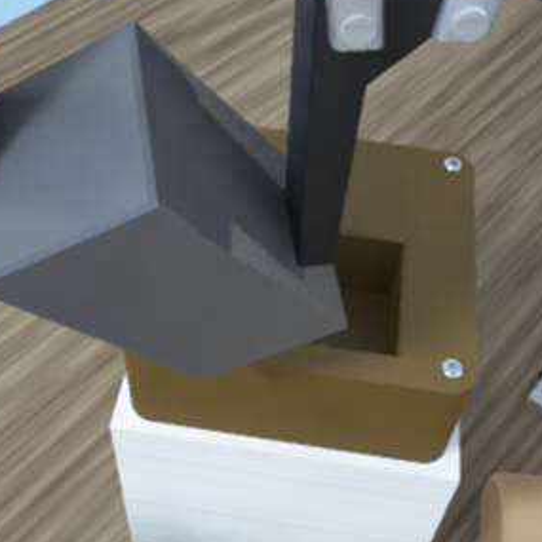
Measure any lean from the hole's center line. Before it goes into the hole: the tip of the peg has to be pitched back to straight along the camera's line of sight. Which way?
Toward the lens

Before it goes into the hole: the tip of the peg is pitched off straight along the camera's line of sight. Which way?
Away from the lens

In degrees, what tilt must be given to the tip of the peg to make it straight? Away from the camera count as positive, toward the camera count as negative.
-21°

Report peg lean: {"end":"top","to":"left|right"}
{"end":"top","to":"left"}

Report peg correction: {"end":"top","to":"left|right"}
{"end":"top","to":"right"}

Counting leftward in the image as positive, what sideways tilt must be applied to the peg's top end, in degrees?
-28°

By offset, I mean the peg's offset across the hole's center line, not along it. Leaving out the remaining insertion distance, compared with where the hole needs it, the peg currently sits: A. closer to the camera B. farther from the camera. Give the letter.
A

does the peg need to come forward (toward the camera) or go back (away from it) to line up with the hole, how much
back, 18 mm

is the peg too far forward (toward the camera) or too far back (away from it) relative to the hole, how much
too far forward, 18 mm

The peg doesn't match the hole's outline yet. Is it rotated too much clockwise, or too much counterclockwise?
It's rotated too much counterclockwise.

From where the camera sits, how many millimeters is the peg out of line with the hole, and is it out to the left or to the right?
15 mm, to the left

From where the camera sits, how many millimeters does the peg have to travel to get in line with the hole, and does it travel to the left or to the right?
15 mm, to the right
